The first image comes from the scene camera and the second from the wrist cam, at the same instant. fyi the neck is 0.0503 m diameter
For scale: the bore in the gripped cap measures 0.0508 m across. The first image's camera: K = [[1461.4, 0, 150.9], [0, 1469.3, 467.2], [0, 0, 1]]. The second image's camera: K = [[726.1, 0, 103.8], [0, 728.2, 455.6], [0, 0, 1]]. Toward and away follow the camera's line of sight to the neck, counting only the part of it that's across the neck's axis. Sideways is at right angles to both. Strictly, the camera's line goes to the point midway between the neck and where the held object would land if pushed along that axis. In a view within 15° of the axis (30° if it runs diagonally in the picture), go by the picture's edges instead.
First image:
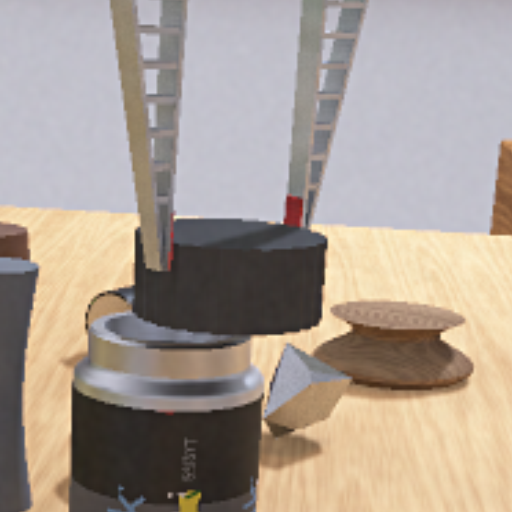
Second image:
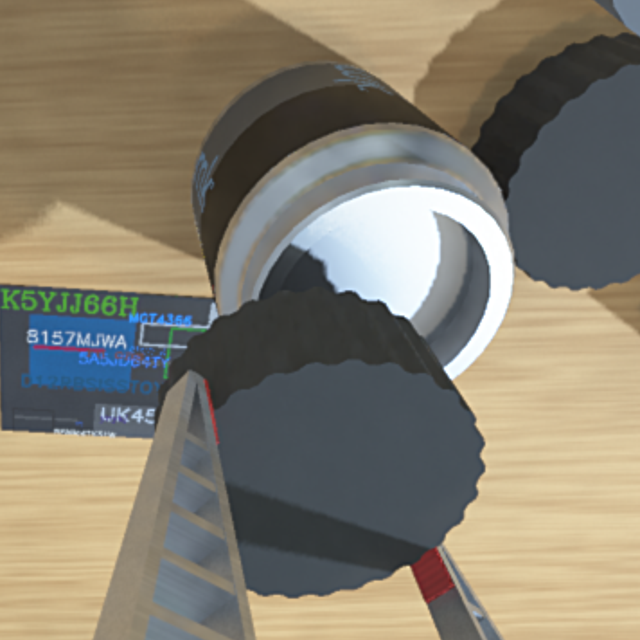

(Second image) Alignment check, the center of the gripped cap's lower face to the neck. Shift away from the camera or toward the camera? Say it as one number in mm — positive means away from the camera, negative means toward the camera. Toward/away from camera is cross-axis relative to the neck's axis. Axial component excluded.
-7.6
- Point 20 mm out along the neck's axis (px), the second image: [413, 369]
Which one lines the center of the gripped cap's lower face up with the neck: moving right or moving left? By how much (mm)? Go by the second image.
22.6 mm right
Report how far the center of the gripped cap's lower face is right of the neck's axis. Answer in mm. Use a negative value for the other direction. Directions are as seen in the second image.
-22.6
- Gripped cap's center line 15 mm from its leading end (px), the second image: [308, 463]
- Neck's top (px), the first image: [171, 327]
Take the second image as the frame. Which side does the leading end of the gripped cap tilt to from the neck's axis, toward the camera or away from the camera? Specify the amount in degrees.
0°
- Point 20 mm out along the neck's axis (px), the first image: [174, 262]
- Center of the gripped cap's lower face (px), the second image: [292, 414]
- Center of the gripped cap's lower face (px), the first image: [226, 314]
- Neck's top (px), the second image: [379, 312]
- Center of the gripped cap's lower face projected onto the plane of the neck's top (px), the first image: [224, 343]
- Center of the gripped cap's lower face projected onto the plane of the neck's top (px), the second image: [283, 390]
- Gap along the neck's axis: 8.5 mm
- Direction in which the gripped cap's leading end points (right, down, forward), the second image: [0.00, -0.63, 0.77]
